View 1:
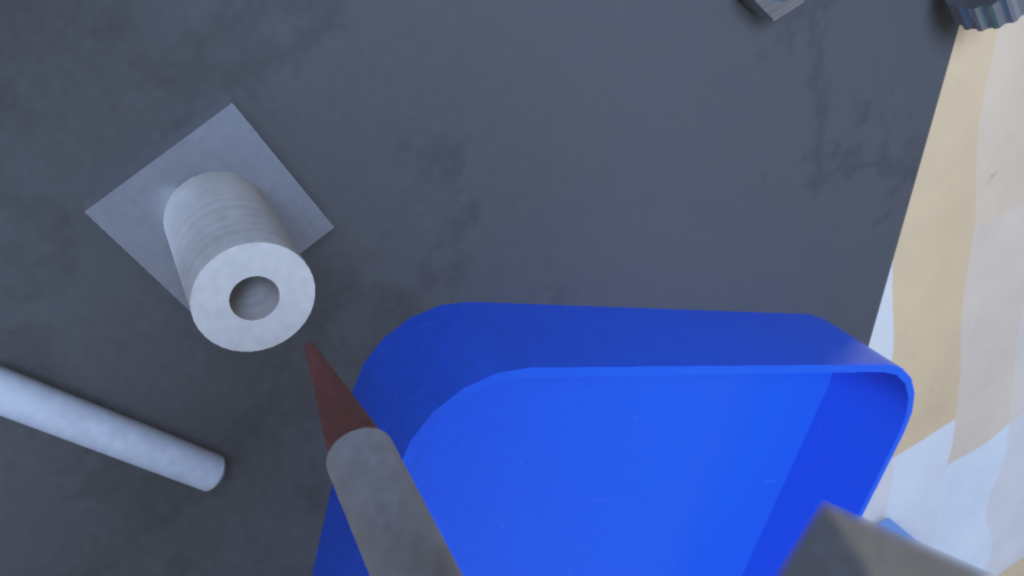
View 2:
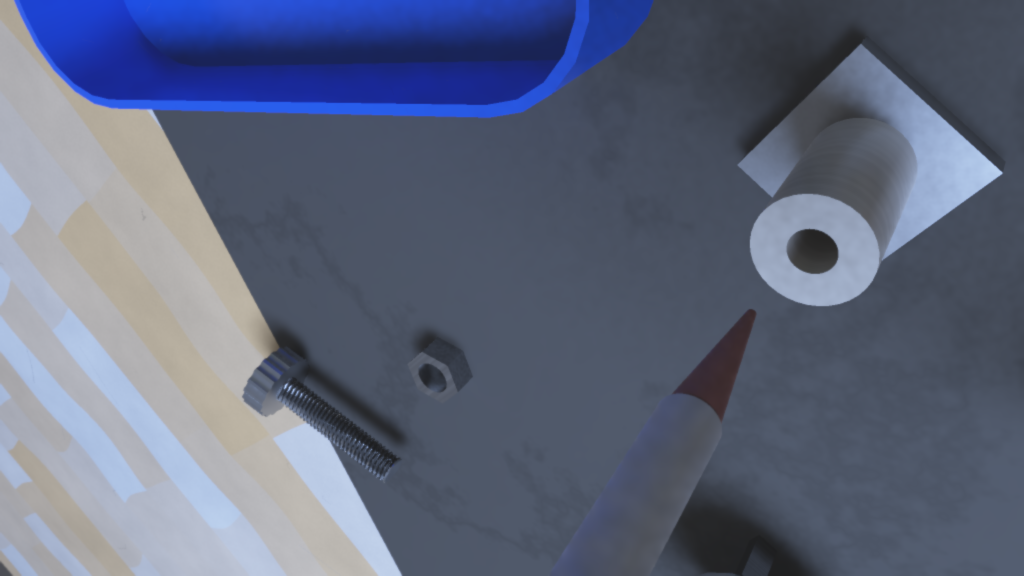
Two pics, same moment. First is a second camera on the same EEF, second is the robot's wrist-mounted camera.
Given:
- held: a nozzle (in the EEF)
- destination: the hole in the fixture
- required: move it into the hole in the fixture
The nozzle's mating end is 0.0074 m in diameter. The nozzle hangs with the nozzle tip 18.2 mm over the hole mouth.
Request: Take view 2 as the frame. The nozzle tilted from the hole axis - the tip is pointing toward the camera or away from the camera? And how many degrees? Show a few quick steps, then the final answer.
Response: If it were straight, the nozzle would be seen about 36° from end-on
It's seen about 35° from end-on
Its rear end leans 36 - 35 = 1° toward the camera, so its tip points away from the camera
=> away, 1°

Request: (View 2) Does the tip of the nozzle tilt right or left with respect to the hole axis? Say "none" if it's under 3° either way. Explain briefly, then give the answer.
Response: Tip at [751, 313]
30 mm back along its center line: [679, 436]
If it were straight, that would be at [674, 438]
The difference has a component of 3.8 px right
At about 8.55 px/mm, that's 3.8 / 8.55 = 0.4 mm
Its rear end leans asin(0.4 / 30) = 1° that way, so its tip points left
=> none

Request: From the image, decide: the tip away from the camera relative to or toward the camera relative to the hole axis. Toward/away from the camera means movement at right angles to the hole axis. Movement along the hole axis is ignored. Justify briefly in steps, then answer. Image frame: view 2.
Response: View 2: tip at [751, 313], hole at [812, 251]
View 1: tip at [309, 345], hole at [254, 298]
Let g be the gap along the axis, d the offset away from view 2's camera, and s the offset to the right in view 2
s ≈ -3.1 mm
In view 2 it looks 11.8 mm out along the axis: 0.51 g + 0.86 d + 0.02 s = 11.8
In view 1 it looks 9.6 mm out along the axis: 0.49 g - 0.5 d - 0.72 s = 9.6
Solving: g = 18.1 mm, d = 3.0 mm
=> away
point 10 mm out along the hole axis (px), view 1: [268, 327]
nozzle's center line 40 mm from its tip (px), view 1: [393, 527]
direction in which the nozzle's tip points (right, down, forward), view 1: [-0.42, -0.45, 0.79]
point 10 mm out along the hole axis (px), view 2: [794, 281]
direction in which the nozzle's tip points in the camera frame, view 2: [0.50, -0.47, 0.73]
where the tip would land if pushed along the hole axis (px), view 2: [786, 256]
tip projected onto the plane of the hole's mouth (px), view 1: [280, 291]

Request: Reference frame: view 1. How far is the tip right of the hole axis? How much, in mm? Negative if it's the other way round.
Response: +4.2

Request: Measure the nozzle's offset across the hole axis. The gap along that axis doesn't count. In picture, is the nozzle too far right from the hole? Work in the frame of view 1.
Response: Yes
